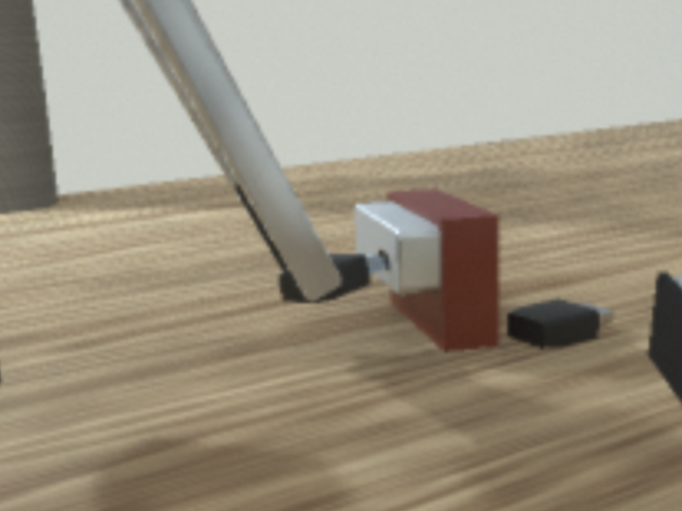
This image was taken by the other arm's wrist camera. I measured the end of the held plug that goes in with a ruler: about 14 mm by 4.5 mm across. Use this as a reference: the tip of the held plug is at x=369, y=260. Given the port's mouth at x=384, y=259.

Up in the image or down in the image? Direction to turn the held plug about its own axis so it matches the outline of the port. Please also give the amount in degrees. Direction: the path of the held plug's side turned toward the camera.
Hard to tell from this view: probably between 1.0° up and 34.0° down. A closer look or another angle would help.
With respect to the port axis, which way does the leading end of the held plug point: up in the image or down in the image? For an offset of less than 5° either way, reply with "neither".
Up
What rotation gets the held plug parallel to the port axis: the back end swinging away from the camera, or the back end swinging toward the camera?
Away
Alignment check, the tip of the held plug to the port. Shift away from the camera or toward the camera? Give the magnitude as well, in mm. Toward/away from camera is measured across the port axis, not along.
Unclear from this view: probably between 4.0 mm toward and 15.0 mm away. A closer look or another angle would help.
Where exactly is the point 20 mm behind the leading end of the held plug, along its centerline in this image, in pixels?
x=323, y=278
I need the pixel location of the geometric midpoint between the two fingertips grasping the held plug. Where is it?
x=317, y=286
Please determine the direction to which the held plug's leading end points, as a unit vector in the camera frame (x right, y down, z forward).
[0.74, -0.30, 0.60]
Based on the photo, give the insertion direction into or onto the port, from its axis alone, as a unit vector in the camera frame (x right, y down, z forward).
[0.98, -0.09, 0.16]
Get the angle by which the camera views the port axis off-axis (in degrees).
76.0
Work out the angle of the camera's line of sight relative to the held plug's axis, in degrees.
48.8
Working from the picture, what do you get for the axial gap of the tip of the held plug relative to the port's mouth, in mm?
5.1
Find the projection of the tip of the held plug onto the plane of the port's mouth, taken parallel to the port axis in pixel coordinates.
x=384, y=259
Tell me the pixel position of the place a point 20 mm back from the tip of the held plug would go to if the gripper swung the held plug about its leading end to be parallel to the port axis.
x=307, y=266
